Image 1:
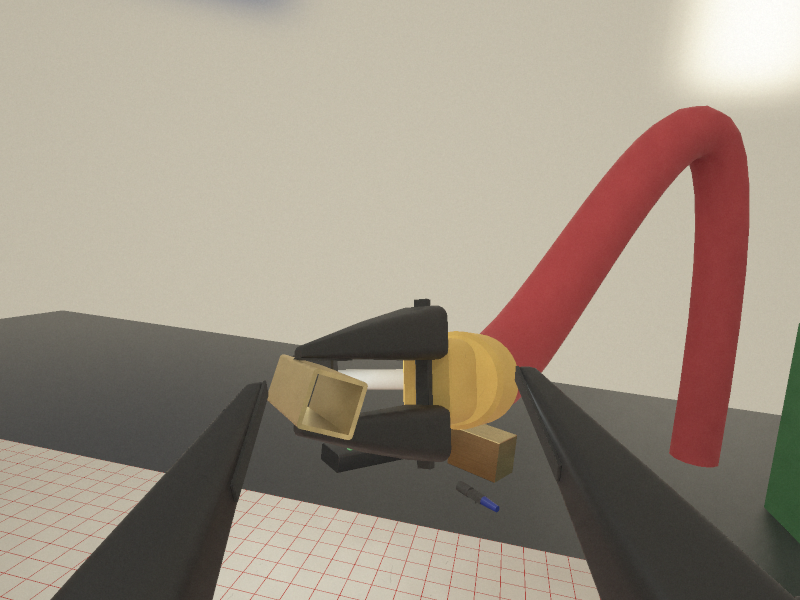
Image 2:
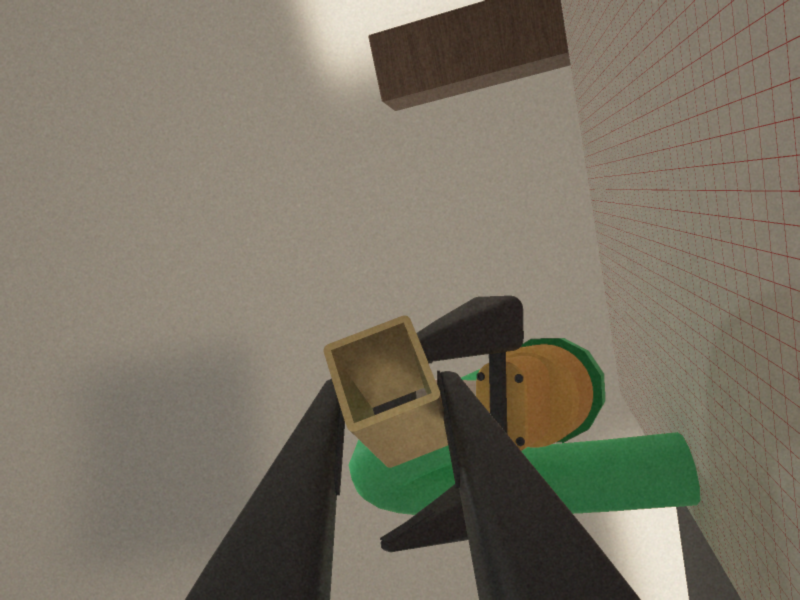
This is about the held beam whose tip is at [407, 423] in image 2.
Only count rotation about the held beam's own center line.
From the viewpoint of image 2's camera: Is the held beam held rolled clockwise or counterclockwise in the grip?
counterclockwise
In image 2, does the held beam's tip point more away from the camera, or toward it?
away
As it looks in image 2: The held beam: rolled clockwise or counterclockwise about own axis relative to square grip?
counterclockwise
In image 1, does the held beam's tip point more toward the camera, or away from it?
toward
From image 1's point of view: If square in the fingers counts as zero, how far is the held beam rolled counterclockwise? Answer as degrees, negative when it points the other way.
-16.2
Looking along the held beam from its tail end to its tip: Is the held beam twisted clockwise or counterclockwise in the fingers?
counterclockwise
